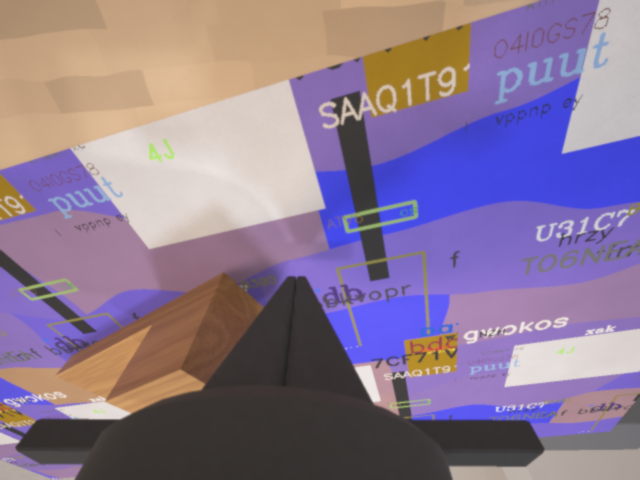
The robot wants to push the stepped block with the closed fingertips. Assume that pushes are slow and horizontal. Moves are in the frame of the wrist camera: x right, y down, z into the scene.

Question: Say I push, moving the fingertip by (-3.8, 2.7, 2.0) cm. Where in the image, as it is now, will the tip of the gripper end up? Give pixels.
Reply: (216, 337)

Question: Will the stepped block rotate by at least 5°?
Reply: No.

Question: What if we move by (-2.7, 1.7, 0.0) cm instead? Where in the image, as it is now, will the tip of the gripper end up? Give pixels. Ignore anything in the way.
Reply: (223, 328)

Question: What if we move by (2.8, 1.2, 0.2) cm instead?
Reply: (370, 314)
